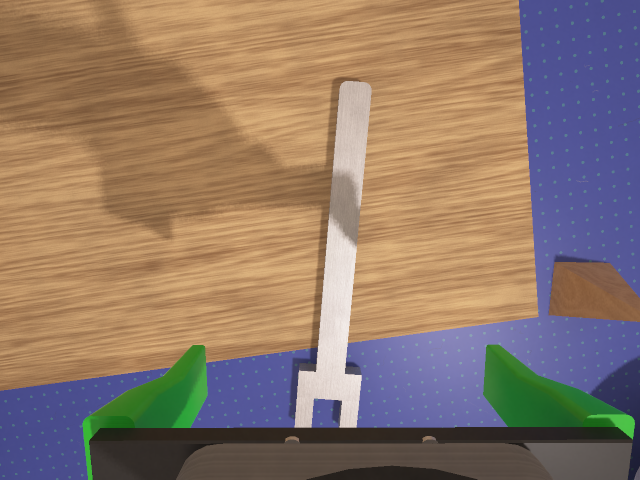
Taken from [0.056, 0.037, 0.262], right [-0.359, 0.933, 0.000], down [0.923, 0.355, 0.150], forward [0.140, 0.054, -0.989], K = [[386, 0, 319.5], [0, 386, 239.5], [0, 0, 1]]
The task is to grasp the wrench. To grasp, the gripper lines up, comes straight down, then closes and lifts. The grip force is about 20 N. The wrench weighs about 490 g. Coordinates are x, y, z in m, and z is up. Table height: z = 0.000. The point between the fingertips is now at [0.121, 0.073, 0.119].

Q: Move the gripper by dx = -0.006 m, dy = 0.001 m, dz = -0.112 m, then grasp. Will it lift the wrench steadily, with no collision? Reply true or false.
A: true

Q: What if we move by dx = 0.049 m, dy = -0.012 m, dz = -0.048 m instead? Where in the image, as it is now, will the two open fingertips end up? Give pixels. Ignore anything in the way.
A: [182, 400] and [387, 400]
